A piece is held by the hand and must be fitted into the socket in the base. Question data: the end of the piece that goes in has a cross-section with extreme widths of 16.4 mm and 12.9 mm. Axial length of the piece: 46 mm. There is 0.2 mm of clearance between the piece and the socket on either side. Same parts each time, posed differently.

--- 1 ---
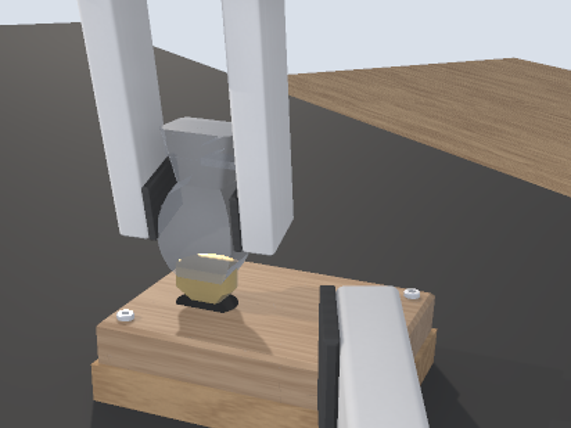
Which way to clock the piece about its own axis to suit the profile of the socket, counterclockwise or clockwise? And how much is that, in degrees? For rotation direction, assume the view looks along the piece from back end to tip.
0°
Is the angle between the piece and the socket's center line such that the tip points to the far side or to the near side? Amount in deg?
0°
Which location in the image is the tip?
(207, 298)
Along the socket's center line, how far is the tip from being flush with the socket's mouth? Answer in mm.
0.9 mm

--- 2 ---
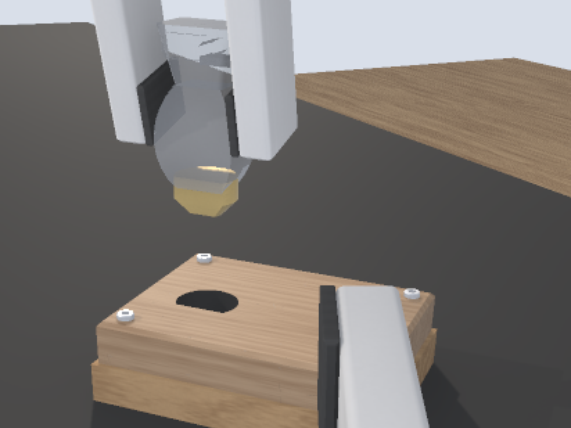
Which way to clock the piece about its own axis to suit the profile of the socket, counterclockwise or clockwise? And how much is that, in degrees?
0°
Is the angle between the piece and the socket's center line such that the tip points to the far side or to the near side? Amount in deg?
0°
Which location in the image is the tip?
(206, 212)
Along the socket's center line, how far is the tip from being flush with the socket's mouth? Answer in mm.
25.0 mm
